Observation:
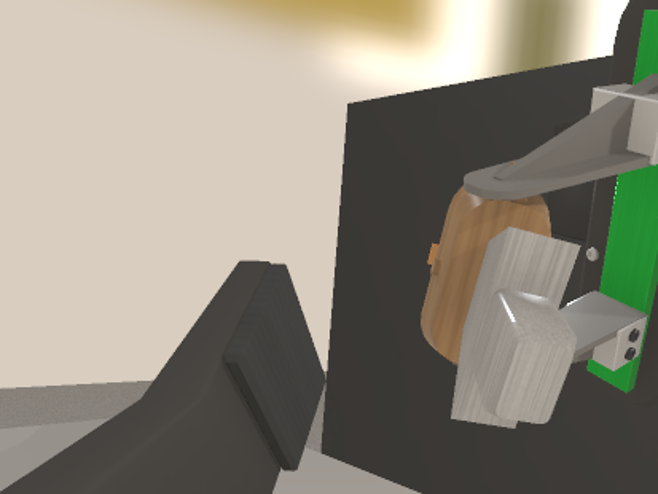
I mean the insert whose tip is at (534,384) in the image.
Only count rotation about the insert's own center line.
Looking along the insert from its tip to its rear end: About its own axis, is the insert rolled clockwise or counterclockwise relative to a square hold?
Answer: clockwise
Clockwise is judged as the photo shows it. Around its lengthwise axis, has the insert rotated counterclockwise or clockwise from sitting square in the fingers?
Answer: clockwise
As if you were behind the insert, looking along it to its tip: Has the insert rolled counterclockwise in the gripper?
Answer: yes
